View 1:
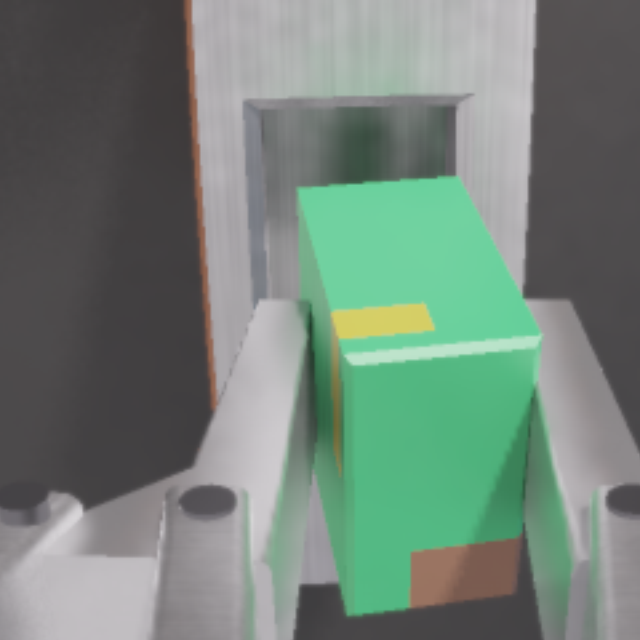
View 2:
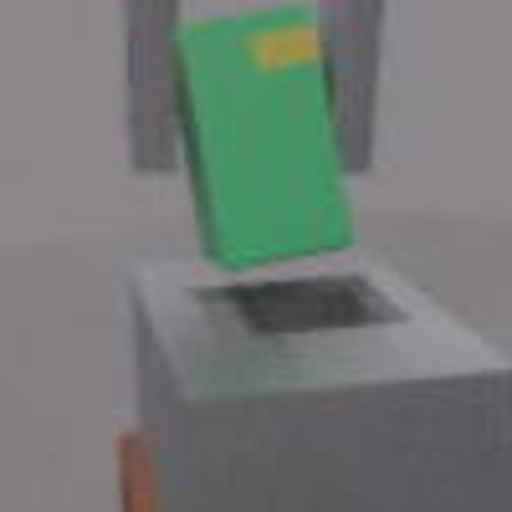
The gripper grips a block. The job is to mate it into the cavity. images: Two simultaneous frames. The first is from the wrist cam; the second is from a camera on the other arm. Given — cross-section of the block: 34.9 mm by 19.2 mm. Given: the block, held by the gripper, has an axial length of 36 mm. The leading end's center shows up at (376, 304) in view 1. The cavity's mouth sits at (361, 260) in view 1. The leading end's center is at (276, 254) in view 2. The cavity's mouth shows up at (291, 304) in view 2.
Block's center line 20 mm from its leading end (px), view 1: (408, 399)
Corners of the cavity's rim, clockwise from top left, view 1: (259, 114), (458, 109), (452, 391), (272, 397)
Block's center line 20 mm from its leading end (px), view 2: (251, 125)
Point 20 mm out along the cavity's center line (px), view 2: (284, 172)
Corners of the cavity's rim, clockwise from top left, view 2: (198, 290), (349, 277), (397, 320), (225, 336)
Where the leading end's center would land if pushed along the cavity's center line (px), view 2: (279, 302)
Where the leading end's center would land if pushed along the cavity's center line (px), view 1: (373, 279)
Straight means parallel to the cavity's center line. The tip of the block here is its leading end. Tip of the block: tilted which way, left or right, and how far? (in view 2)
7° to the right
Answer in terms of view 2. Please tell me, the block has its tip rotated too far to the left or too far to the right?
Too far to the right.
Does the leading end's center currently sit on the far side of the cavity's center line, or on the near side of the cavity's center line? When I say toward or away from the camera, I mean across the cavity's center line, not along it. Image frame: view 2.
Far side
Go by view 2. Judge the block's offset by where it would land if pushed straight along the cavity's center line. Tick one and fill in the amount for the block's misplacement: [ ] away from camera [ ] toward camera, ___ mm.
Away from camera, 2.6 mm
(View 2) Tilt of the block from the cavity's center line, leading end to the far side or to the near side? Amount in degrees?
Near side, 5°
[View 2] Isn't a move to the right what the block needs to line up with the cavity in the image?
Yes
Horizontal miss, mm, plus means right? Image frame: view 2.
-1.9 mm
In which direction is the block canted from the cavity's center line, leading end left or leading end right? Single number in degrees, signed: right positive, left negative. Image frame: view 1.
-6
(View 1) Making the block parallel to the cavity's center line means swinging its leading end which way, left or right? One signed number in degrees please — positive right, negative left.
6
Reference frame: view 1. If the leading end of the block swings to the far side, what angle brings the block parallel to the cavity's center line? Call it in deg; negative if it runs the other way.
6
